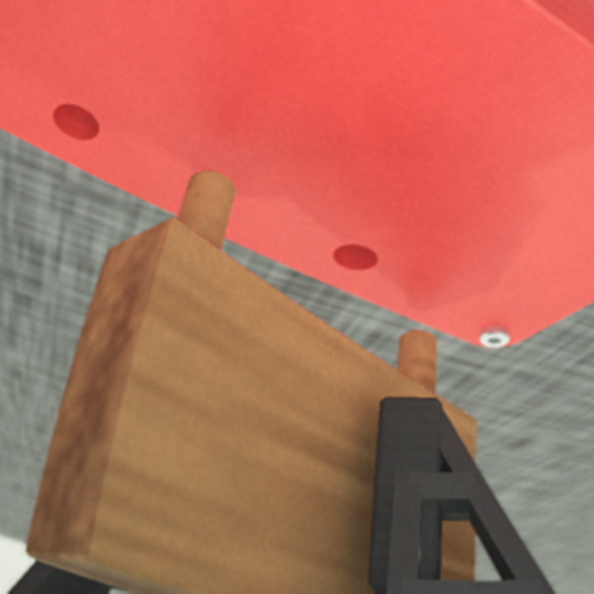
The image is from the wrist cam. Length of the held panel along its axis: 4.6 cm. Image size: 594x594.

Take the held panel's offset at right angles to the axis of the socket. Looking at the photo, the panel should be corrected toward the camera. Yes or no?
Yes
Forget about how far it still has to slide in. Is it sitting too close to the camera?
No
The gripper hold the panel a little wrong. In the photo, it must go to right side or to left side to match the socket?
Left side
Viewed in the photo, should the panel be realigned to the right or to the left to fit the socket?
Left
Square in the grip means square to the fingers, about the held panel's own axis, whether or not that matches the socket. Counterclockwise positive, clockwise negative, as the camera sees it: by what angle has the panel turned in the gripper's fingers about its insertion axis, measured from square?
31°
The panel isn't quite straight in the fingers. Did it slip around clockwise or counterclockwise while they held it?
It slipped around counterclockwise, 31 degrees.
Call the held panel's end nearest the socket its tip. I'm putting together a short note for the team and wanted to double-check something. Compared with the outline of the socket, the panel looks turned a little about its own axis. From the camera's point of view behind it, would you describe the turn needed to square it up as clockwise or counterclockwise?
Counterclockwise
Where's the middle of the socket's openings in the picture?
(221, 194)
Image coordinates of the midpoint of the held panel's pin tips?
(327, 270)
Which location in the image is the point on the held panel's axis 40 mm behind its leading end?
(291, 573)
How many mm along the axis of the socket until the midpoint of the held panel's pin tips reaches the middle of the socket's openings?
4.6 mm
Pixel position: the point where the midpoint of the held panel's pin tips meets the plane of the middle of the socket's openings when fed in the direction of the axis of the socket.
(331, 243)
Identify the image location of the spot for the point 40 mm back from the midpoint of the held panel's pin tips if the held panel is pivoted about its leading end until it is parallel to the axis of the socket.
(291, 573)
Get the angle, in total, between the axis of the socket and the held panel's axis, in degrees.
0°
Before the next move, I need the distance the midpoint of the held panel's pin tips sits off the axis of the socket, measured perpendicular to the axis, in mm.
16.6 mm
